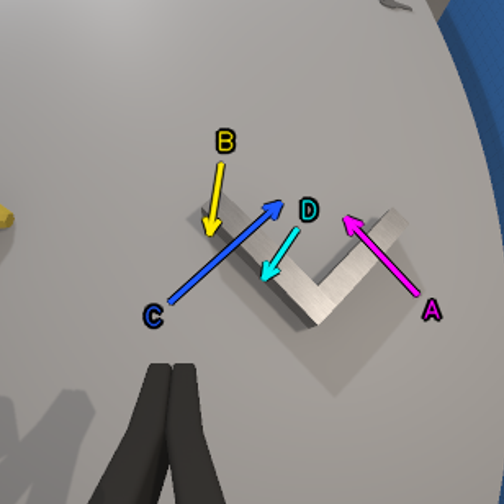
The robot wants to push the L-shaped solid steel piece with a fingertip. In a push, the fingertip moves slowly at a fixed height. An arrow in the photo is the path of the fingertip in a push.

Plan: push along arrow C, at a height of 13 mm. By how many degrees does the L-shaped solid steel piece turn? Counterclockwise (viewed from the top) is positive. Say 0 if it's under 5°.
-35
